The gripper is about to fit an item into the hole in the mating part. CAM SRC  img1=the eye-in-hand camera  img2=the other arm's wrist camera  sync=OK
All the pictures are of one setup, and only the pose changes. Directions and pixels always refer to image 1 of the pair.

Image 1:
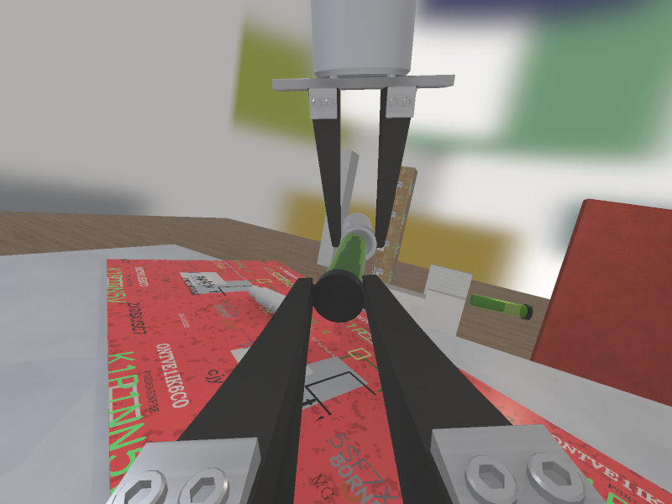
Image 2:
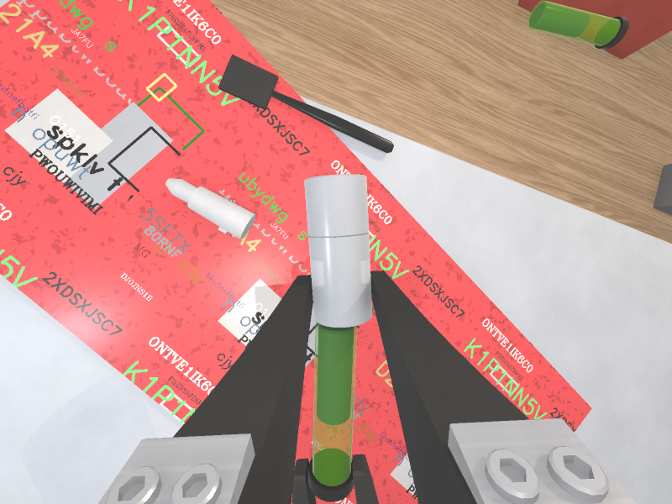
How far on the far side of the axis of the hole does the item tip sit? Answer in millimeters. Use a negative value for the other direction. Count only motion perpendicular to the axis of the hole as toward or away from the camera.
-0.3
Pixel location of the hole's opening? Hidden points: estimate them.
(358, 245)
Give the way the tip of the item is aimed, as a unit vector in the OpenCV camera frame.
[0.15, -0.30, 0.94]
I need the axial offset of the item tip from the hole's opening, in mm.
3.6 mm

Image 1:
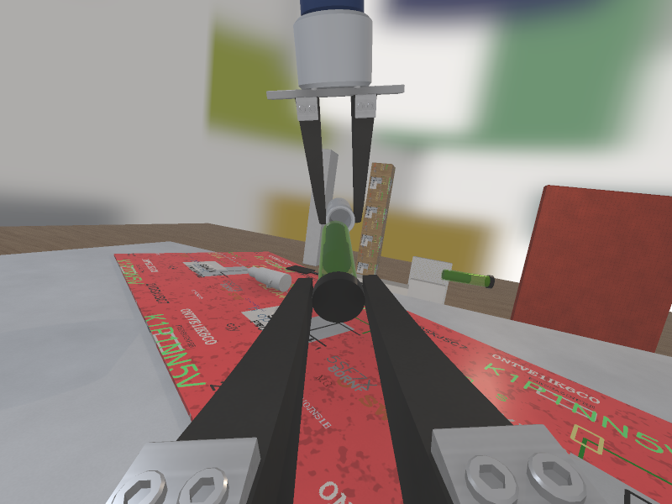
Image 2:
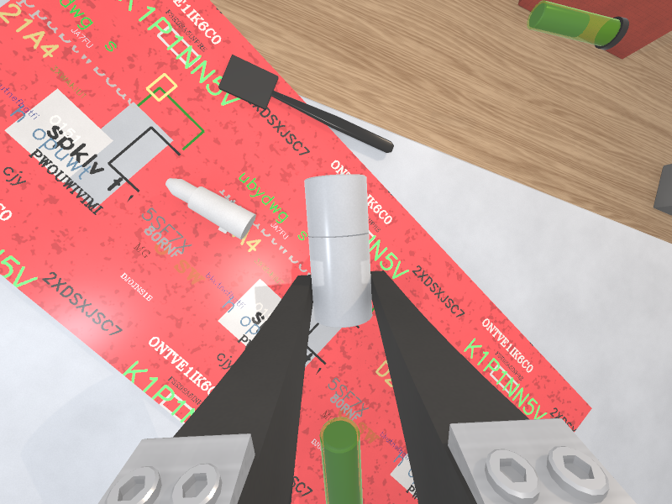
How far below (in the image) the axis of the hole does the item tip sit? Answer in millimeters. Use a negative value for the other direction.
-2.6
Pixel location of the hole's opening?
(340, 220)
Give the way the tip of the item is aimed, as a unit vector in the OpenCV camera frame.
[-0.02, -0.42, 0.91]
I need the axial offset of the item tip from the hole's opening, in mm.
63.5 mm

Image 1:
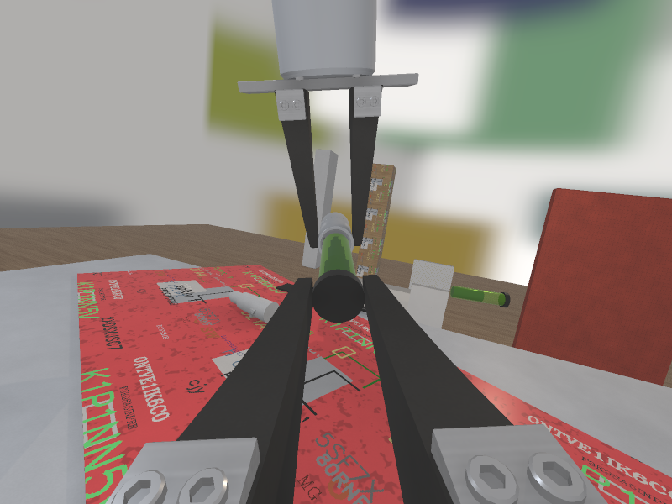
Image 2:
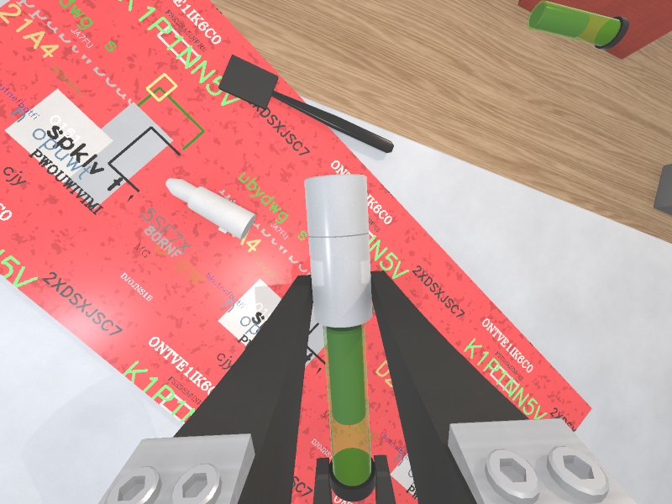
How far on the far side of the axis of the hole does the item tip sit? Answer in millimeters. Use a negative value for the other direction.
0.0
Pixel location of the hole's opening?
(335, 244)
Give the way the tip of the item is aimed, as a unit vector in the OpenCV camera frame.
[-0.01, -0.30, 0.95]
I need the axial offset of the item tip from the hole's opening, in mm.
4.0 mm

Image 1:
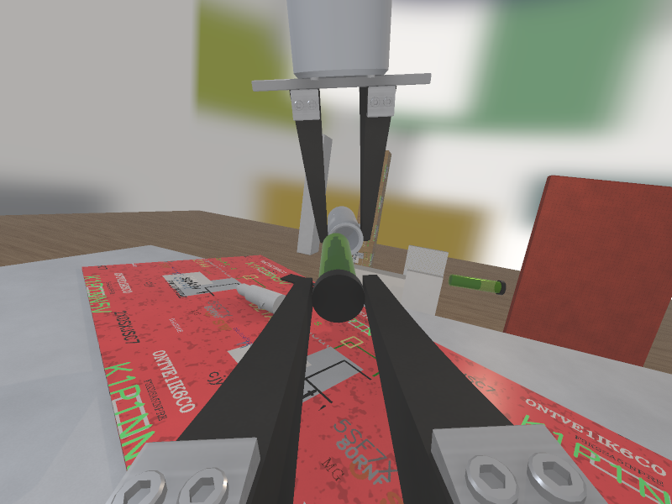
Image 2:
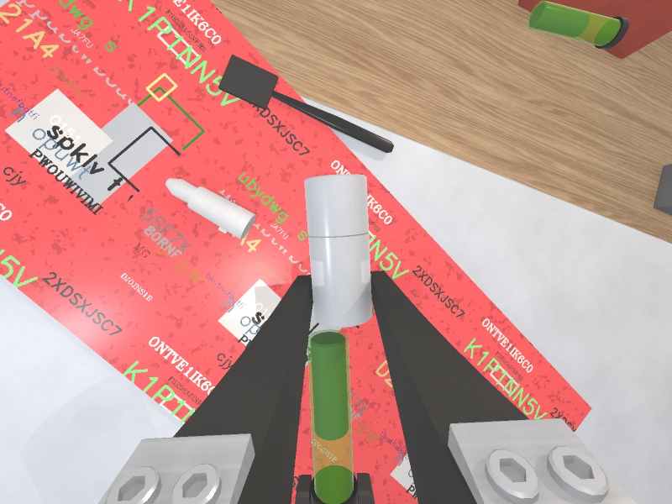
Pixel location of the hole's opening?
(345, 240)
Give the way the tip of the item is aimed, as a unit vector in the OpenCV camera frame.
[-0.01, -0.30, 0.95]
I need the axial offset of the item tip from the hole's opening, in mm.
10.9 mm

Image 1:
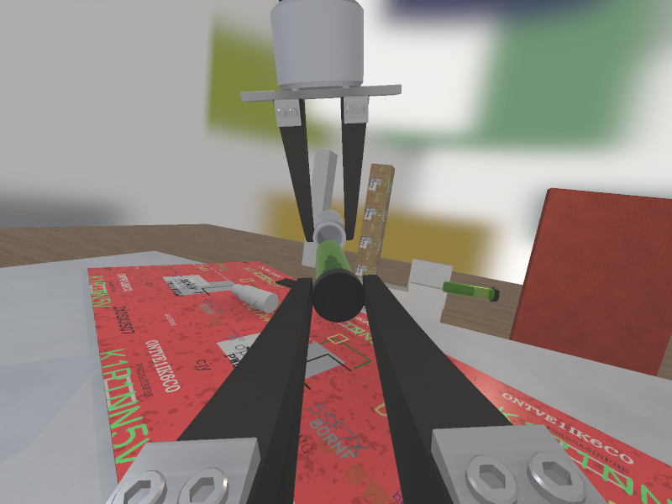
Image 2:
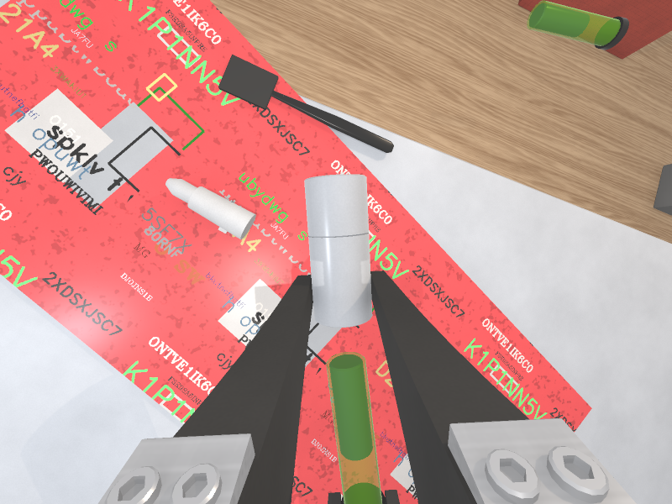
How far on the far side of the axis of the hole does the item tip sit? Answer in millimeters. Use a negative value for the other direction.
4.7
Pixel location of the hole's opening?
(329, 238)
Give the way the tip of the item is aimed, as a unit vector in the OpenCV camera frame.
[-0.07, -0.24, 0.97]
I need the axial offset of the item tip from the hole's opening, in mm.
26.6 mm
